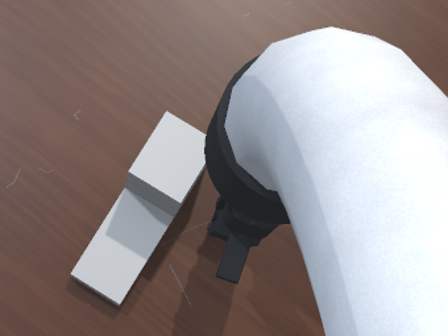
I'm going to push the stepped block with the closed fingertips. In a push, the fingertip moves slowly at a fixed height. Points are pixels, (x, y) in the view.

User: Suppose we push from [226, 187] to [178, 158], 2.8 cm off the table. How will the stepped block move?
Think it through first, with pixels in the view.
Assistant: In the view, it goes mostly left.
The center of mass is at [157, 187].
The push's line passes above the center of mass.
Pushing left, above the center of mass, turns it counterclockwise.
Answer: It slides, and turns counterclockwise by about 25° (seen from above).
